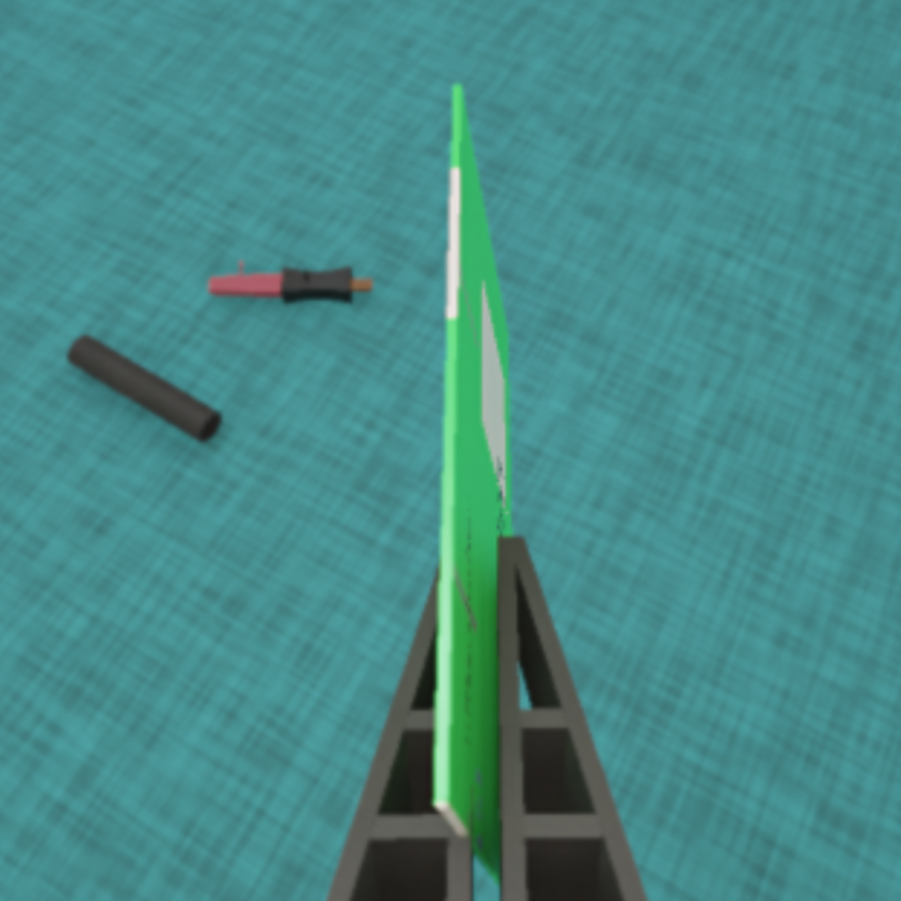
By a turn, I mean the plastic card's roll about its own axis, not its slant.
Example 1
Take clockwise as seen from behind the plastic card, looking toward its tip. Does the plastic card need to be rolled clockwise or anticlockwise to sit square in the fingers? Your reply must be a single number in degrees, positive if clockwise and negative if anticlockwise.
7.4

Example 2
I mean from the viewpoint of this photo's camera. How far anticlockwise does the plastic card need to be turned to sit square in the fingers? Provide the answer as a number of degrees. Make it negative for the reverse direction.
-7.4

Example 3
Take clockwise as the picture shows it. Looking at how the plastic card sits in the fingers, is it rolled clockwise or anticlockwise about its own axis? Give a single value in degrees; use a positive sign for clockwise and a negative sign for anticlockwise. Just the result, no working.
-7.4

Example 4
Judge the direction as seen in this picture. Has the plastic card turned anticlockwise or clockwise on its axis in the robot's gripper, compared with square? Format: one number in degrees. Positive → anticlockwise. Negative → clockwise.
7.4
